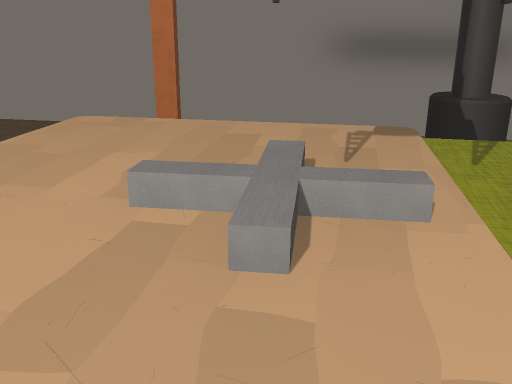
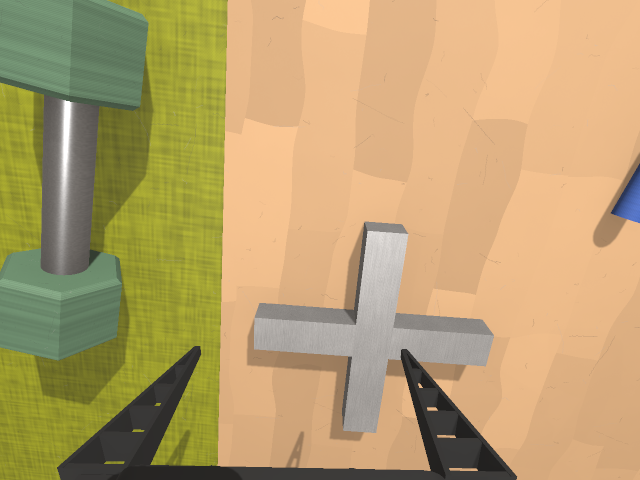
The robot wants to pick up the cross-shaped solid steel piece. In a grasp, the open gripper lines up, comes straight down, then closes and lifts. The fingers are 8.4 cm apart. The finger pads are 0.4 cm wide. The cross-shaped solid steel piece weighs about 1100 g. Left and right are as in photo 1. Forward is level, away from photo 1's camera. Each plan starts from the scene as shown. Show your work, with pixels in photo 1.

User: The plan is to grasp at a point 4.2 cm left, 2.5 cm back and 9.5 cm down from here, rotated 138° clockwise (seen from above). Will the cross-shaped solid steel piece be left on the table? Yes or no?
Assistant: Open fingertips: (185, 289) and (348, 231)
Their height above the table: 0.8 cm
Way in: clear.
The fingers overlap it by 1.2 cm from their tips.
They meet a corner or a slope.
That's too steep for friction to hold.
Answer: Yes

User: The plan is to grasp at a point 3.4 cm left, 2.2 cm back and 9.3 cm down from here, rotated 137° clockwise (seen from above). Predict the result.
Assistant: Open fingertips: (208, 282) and (363, 225)
Their height above the table: 0.9 cm
Way in: clear.
The fingers overlap it by 1.1 cm from their tips.
They meet a corner or a slope.
That's too steep for friction to hold.
Answer: It slips out as the fingers close.
